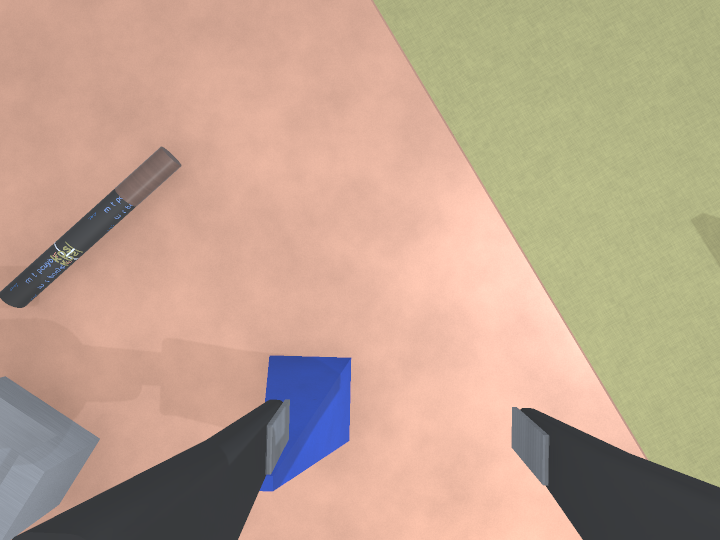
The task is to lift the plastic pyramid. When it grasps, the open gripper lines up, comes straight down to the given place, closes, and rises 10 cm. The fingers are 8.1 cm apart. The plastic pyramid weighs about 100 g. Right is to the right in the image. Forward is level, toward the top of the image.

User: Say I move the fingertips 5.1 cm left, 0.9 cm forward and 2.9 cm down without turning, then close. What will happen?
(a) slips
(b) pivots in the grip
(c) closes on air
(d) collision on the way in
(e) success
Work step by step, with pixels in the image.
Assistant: Open fingertips: (192, 372) and (371, 378)
Their height above the table: 8.1 cm
Way in: clear.
Between the pads: nothing. They close 2.0 cm to the side of it.
Answer: c
